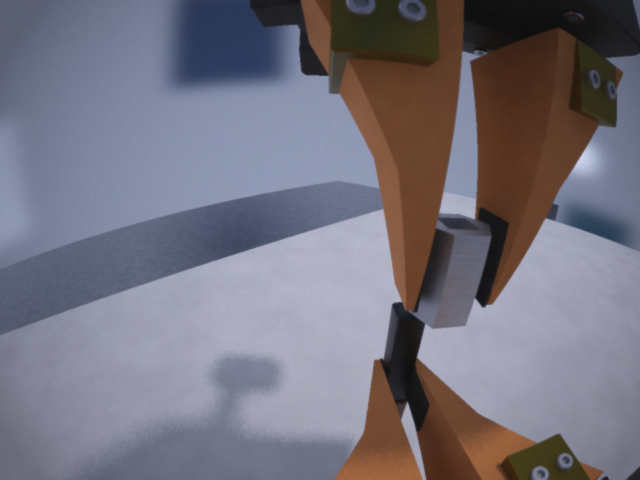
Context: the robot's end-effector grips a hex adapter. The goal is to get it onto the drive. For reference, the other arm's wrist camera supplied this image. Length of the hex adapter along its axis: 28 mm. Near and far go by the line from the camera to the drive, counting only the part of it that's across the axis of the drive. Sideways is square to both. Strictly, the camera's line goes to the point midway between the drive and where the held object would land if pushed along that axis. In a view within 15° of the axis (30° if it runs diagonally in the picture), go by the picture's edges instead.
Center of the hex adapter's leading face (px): (438, 309)
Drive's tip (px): (409, 307)
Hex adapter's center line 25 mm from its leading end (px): (455, 233)
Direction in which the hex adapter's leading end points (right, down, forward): [0.00, 0.92, 0.39]
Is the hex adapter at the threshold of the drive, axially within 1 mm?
Yes
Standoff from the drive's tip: 0.08 cm
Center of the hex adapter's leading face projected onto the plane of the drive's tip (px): (438, 311)
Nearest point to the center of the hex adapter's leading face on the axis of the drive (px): (409, 305)
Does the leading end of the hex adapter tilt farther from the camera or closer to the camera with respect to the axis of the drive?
Farther
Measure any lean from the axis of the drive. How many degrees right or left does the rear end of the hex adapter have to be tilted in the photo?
2° left.
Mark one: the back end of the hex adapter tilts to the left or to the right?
right
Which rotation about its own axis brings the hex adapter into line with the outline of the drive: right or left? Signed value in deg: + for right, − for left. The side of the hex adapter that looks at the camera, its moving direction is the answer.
0
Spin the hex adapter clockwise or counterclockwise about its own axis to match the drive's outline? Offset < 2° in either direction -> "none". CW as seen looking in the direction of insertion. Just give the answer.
none
